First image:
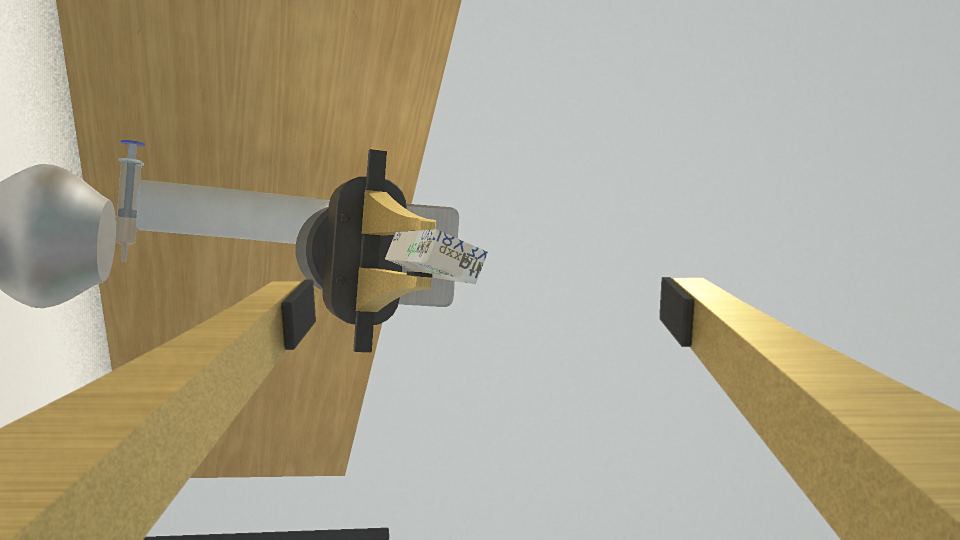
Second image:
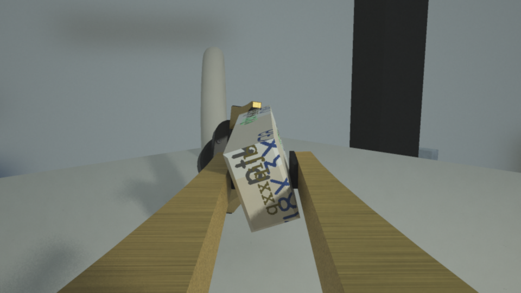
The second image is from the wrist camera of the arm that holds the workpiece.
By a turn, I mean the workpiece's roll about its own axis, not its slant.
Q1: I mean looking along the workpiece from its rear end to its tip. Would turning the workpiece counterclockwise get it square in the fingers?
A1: No

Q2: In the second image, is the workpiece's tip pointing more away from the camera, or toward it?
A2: Away

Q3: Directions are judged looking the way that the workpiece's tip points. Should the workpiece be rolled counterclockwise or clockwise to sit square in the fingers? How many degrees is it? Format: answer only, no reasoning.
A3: 17.7° clockwise

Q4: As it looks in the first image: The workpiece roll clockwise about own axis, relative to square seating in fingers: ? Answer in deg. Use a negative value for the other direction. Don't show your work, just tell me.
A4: 17.7
